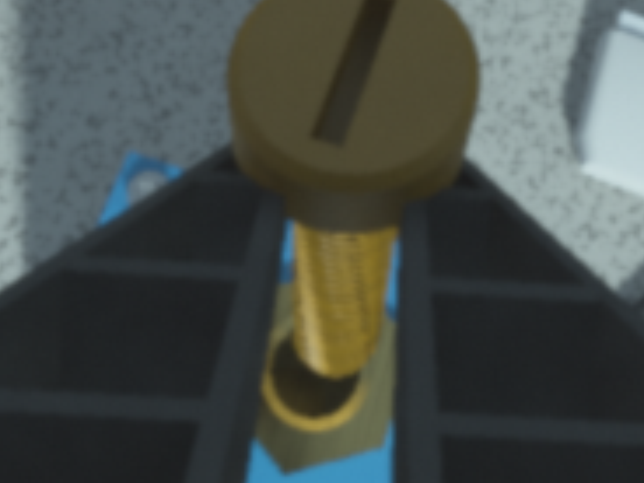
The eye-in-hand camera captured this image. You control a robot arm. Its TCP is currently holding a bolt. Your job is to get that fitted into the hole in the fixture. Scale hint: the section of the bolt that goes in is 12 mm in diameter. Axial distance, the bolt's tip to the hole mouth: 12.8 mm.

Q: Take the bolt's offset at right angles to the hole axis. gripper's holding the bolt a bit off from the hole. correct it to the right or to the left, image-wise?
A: to the left
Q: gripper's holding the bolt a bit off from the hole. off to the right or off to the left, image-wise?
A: to the right
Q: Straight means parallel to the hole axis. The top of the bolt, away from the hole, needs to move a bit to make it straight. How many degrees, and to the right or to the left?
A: 6.2° to the right
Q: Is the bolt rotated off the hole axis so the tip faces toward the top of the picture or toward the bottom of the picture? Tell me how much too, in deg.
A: Down, 7.0°
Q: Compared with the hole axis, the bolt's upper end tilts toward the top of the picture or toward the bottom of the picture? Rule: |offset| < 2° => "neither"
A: Up
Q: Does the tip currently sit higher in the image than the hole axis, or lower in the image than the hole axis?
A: Higher
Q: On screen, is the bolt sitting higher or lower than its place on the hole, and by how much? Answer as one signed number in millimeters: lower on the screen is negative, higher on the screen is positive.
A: +2.7 mm
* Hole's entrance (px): [317, 367]
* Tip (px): [337, 331]
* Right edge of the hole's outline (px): [362, 368]
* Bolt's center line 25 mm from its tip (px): [341, 268]
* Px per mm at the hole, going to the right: 6.9
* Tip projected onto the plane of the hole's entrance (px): [326, 347]
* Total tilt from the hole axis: 9.3°
